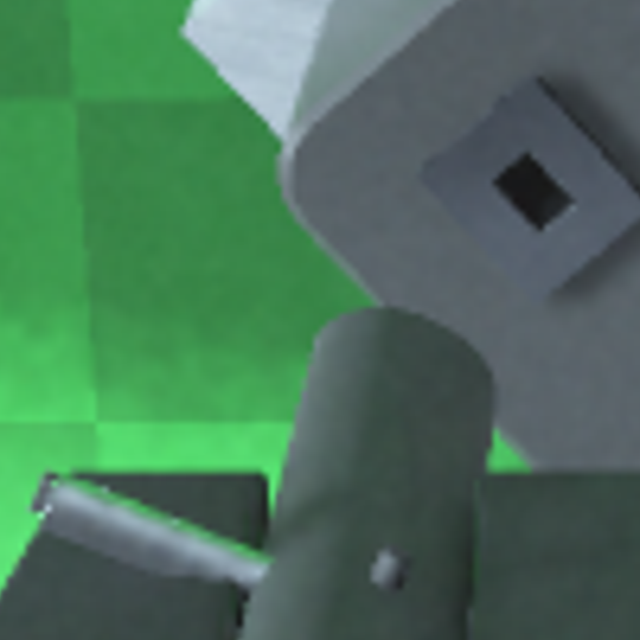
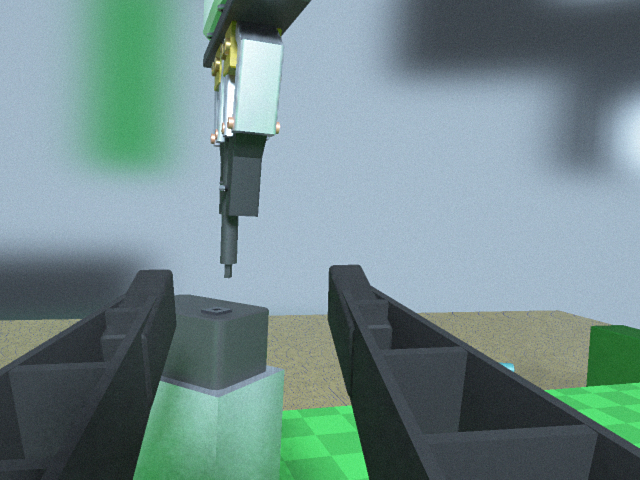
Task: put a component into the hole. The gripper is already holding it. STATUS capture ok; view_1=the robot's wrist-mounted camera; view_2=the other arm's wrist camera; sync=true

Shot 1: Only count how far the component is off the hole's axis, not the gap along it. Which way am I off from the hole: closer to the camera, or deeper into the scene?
Deeper into the scene.
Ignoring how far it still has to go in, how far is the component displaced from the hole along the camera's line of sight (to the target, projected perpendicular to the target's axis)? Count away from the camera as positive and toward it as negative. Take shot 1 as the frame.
+3.9 mm
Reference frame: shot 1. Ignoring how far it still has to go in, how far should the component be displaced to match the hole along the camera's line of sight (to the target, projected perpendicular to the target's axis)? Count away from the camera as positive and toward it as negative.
-3.9 mm
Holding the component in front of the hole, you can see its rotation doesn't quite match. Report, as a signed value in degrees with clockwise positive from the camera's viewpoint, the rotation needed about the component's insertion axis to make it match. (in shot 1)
+25 degrees
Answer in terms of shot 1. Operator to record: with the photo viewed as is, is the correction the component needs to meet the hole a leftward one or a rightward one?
Rightward
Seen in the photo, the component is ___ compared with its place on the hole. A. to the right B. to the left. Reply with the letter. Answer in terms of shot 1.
B
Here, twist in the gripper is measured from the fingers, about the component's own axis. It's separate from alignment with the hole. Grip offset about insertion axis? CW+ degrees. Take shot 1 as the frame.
+24°
